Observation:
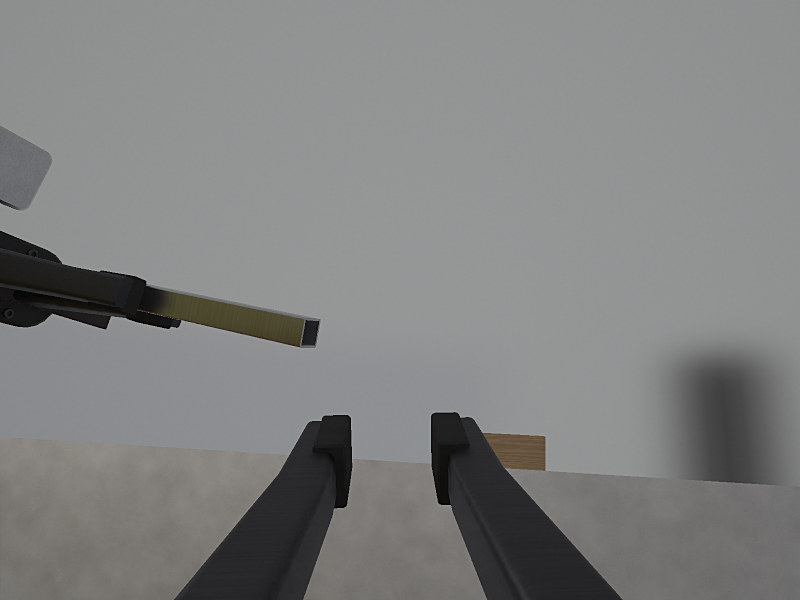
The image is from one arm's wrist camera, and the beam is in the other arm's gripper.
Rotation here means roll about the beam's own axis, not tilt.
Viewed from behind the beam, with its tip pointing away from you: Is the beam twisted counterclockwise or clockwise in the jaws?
Clockwise
